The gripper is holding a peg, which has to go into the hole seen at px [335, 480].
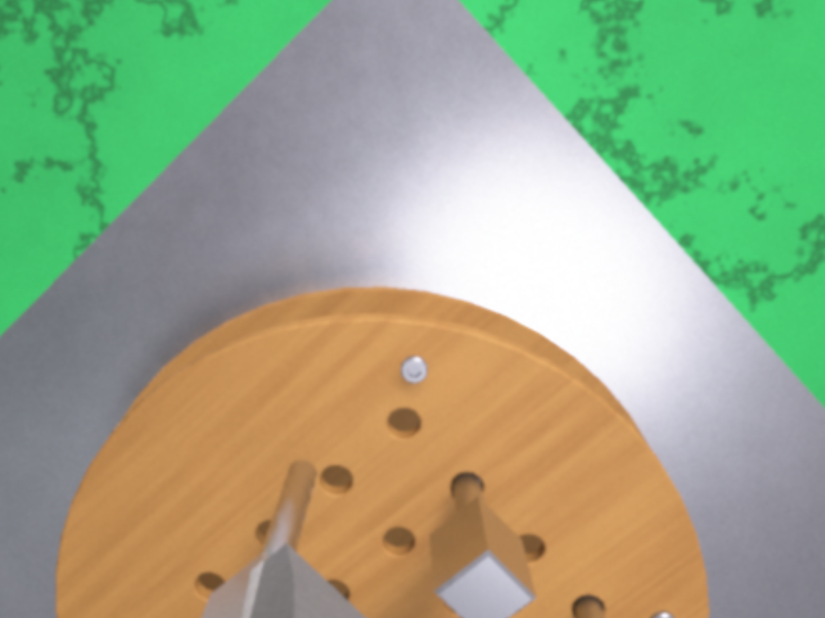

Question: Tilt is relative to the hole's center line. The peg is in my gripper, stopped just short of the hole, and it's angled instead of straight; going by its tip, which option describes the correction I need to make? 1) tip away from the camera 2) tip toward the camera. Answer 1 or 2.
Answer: 1

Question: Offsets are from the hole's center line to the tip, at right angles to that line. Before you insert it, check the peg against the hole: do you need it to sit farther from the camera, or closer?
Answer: Farther

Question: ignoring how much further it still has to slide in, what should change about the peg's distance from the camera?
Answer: make it farther

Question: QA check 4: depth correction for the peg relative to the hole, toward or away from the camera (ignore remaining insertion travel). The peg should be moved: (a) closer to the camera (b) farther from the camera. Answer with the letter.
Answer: b

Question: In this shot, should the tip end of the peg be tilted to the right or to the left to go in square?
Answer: It should be tilted to the left.

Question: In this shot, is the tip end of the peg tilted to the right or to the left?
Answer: It's tilted to the right.

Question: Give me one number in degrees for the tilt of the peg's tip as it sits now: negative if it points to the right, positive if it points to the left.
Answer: -3°

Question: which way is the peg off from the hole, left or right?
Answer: left

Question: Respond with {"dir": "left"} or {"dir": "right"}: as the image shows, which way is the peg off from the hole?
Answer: {"dir": "left"}
